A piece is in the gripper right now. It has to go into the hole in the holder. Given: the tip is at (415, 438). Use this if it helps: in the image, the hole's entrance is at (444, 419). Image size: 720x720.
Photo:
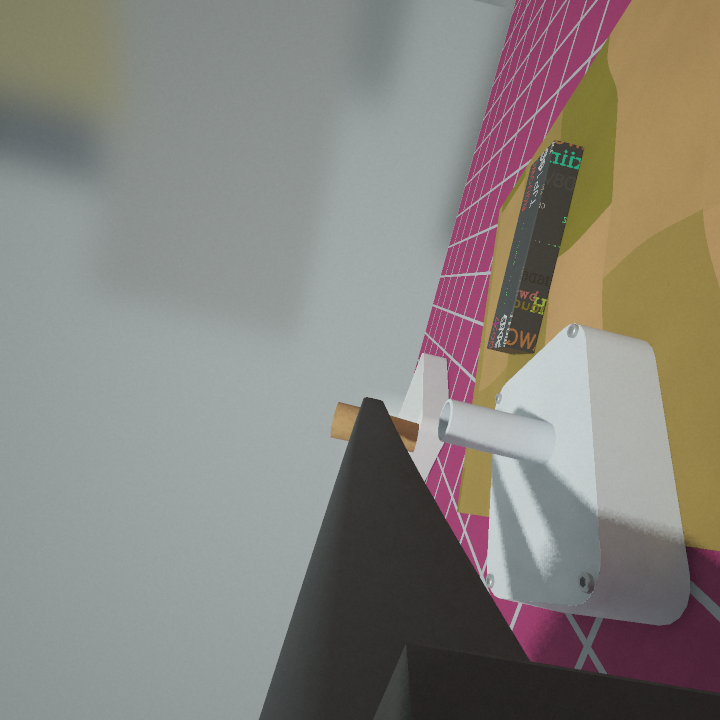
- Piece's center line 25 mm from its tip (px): (346, 422)
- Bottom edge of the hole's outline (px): (440, 437)
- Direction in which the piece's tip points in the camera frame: [0.97, 0.21, -0.08]
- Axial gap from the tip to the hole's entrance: 8 mm
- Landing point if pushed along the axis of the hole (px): (438, 443)
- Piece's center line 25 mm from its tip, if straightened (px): (346, 421)
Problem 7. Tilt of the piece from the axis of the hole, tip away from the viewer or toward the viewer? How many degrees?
Toward, 6 degrees
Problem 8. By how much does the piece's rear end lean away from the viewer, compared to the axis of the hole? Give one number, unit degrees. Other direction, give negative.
+6
